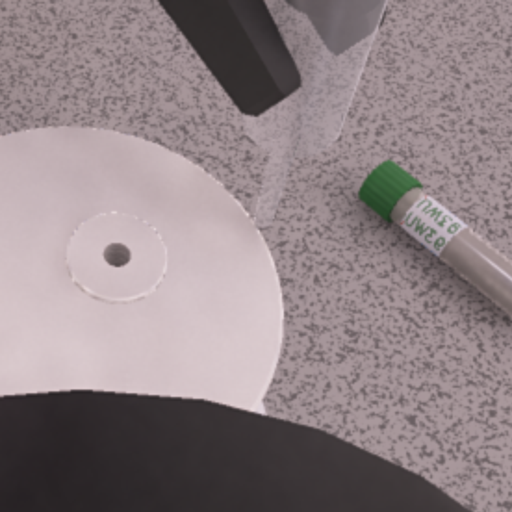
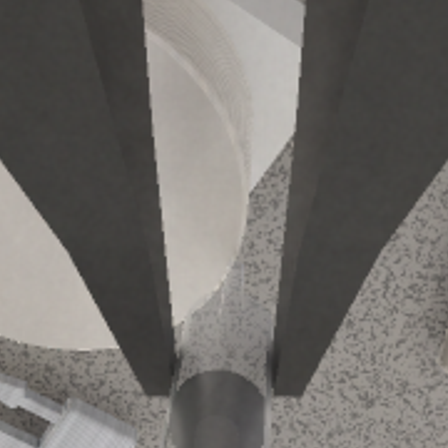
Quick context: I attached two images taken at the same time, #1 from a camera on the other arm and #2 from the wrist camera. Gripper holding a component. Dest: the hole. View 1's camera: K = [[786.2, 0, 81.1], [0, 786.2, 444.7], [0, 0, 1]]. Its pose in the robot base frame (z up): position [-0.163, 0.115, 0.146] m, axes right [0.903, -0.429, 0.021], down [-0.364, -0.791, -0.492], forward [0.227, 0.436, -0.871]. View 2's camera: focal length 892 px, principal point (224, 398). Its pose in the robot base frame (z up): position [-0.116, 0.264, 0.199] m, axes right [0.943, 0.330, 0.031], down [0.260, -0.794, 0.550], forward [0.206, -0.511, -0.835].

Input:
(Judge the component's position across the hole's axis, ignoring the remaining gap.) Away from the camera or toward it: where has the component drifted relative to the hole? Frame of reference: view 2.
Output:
Away from it
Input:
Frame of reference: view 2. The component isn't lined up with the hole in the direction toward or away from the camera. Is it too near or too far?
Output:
Too far
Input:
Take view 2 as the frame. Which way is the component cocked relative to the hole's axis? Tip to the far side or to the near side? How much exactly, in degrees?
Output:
7° to the far side
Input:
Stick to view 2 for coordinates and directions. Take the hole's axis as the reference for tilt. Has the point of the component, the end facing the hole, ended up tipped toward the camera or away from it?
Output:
Away from it
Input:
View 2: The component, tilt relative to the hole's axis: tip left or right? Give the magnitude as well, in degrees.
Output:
1° right
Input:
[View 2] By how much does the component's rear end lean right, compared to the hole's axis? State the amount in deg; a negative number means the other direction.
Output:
-1
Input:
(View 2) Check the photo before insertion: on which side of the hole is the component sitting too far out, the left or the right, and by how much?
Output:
The right, 27 mm
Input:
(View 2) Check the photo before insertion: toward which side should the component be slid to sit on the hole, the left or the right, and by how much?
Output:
The left, 27 mm
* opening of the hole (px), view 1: (117, 254)
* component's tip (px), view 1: (263, 220)
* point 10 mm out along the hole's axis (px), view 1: (123, 221)
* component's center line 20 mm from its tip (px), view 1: (286, 137)
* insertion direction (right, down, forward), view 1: [-0.06, 0.33, 0.94]
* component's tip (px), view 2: (235, 267)
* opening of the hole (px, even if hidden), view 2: (100, 202)
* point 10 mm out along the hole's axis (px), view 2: (90, 230)
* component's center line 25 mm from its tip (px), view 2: (228, 334)
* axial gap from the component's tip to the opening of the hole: 0 mm
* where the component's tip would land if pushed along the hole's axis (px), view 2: (235, 266)
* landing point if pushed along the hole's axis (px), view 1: (262, 221)
